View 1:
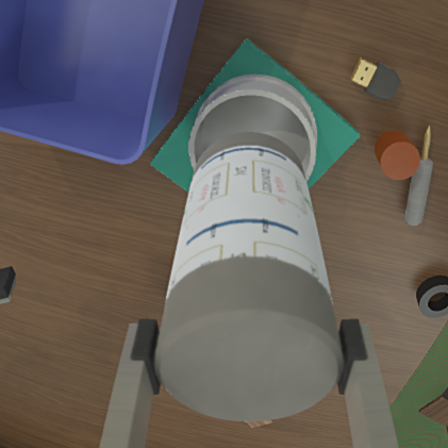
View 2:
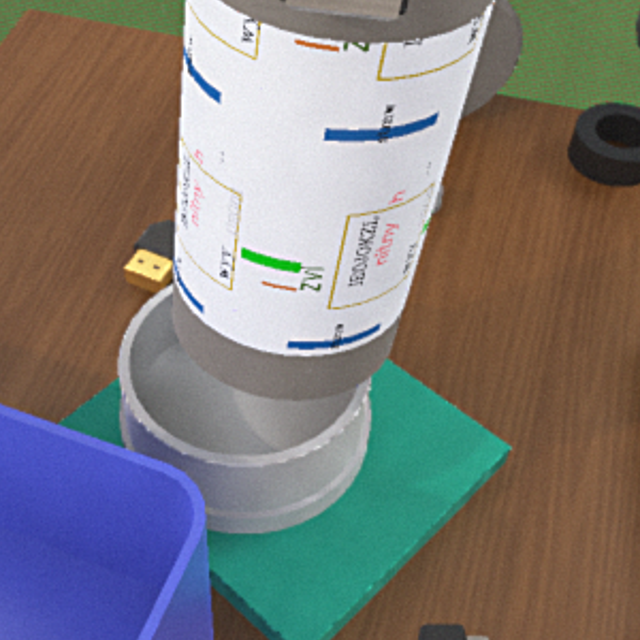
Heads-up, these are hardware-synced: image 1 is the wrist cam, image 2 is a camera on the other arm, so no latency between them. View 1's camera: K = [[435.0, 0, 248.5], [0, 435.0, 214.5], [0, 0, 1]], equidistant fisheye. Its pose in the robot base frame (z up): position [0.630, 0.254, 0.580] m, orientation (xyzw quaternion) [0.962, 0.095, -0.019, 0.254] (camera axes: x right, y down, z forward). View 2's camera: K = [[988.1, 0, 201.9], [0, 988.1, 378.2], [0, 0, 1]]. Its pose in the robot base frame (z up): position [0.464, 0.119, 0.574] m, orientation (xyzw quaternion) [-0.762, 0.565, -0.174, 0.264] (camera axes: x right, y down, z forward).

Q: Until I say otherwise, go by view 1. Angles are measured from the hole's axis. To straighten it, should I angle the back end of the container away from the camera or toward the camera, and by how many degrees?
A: Toward the camera, 4 degrees
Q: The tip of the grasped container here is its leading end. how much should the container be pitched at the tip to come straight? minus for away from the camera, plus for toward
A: -4°
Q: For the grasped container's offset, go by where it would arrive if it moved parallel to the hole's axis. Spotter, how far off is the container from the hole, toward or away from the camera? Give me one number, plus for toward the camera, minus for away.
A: -10 mm
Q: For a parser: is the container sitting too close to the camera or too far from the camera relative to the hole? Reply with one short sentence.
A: It is too far from the camera.
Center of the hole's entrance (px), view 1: [251, 152]
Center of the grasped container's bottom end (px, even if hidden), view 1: [249, 181]
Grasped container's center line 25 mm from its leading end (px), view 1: [249, 207]
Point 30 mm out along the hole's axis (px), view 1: [246, 174]
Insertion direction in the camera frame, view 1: [0.09, -0.49, 0.87]
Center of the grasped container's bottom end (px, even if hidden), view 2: [282, 320]
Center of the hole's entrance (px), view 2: [244, 357]
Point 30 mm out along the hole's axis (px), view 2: [244, 285]
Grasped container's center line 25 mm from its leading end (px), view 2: [294, 248]
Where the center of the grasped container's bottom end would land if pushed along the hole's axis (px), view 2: [280, 360]
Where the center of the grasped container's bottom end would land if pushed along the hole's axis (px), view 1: [251, 168]
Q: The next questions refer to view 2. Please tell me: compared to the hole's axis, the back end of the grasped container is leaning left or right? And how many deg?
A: 5 degrees right
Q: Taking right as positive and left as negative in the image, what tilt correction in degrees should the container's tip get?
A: 5°
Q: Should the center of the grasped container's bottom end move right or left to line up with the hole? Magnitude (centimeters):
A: 1.0 cm left
